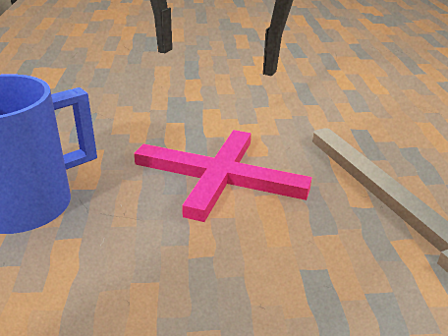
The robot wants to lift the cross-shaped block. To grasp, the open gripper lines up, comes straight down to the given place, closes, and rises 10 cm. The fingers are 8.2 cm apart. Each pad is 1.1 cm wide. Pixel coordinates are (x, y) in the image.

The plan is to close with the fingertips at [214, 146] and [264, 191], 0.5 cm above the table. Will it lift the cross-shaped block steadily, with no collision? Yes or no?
Yes
